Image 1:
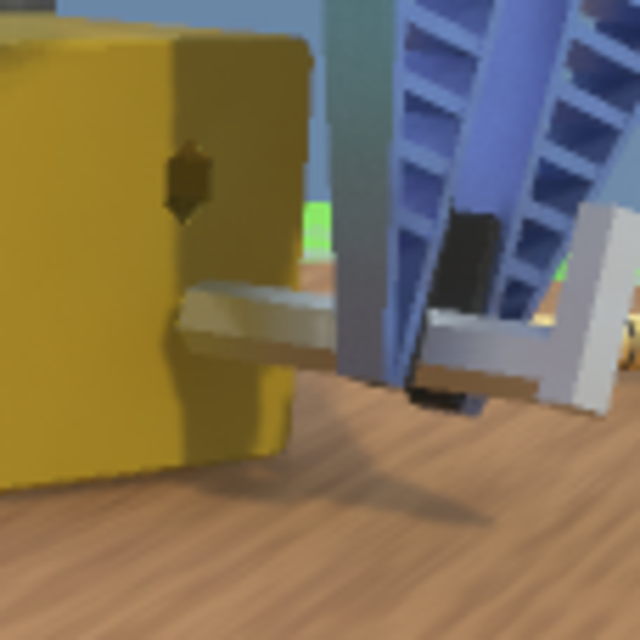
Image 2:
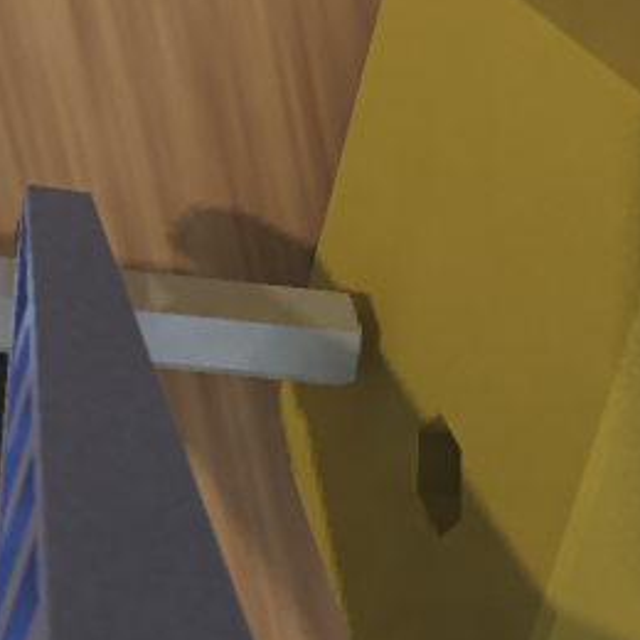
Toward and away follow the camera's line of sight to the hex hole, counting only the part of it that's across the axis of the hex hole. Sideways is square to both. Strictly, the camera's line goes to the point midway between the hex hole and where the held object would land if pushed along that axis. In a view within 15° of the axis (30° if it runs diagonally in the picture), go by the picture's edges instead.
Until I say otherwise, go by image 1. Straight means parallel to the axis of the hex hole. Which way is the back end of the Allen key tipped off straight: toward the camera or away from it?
The back end is tipped away from the camera.

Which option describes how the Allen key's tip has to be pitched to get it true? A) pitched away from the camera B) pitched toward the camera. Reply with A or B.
A

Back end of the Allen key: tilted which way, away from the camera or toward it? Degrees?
Away from the camera, 2°

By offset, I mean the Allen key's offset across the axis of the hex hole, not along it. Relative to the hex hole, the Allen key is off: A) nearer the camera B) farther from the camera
B

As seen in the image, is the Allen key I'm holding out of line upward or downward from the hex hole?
downward

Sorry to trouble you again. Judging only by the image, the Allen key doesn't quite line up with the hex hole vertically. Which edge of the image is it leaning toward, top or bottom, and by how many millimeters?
Bottom, 12.4 mm

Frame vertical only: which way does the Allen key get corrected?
Toward the top

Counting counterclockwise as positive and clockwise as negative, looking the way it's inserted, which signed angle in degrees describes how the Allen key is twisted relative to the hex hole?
-16°

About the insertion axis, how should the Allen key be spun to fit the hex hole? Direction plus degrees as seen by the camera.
CCW 16°

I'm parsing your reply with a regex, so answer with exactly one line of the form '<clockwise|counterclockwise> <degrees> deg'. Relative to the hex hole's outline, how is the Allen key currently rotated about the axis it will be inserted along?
clockwise 16 deg
